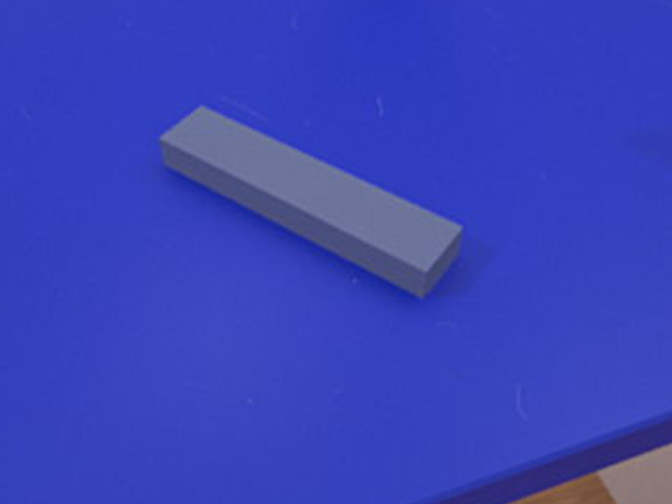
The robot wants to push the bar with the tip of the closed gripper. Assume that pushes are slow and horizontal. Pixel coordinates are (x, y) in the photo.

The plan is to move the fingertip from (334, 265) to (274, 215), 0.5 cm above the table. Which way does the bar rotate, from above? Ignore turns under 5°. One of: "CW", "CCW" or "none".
none
